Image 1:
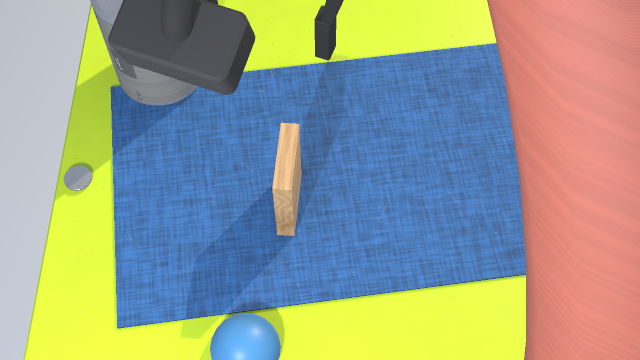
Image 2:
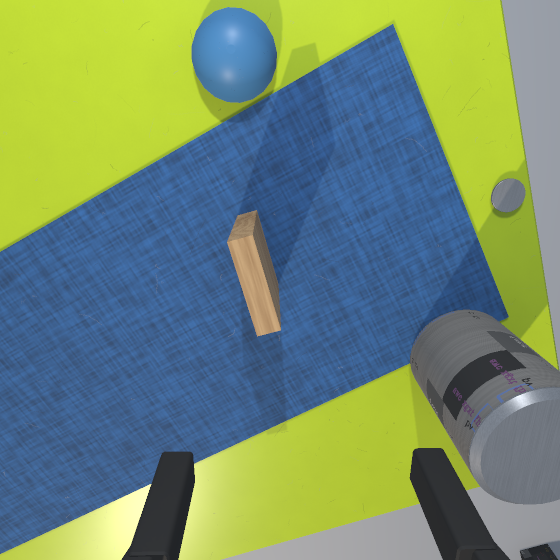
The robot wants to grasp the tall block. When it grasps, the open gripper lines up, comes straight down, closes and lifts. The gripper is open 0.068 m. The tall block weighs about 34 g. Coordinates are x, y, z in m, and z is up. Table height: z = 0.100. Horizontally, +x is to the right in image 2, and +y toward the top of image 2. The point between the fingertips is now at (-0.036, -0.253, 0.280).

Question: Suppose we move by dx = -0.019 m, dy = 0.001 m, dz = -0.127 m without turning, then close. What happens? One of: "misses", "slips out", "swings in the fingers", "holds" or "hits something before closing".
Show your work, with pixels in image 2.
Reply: Open fingertips: (196, 310) and (312, 309)
Their height above the table: 0.054 m
Way in: clear.
The fingers overlap it by 0.023 m from their tips.
Width at the pads: 0.017 m
Once gripped, the pads press on it head-on.
Weight: about 34 g
Center of mass: (257, 266), 0.023 m horizontally from the middle of where it's gripped
The pads can hold that.
Answer: holds
